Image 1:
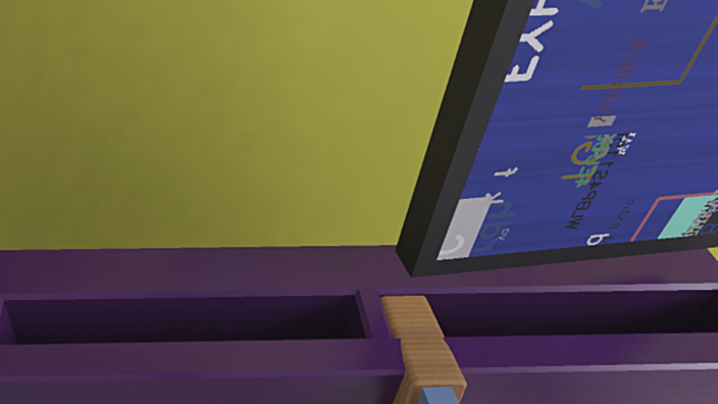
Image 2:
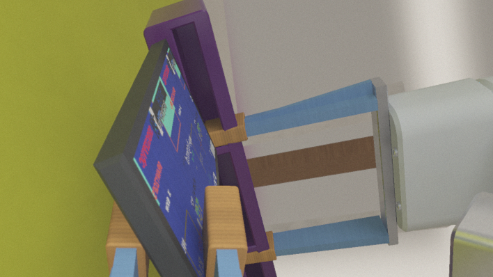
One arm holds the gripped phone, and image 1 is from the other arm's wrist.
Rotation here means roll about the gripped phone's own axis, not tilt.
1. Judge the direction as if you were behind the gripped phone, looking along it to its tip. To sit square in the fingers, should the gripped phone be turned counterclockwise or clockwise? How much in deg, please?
Clockwise, 25°
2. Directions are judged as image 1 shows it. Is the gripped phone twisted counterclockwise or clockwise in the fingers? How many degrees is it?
Counterclockwise, 25°
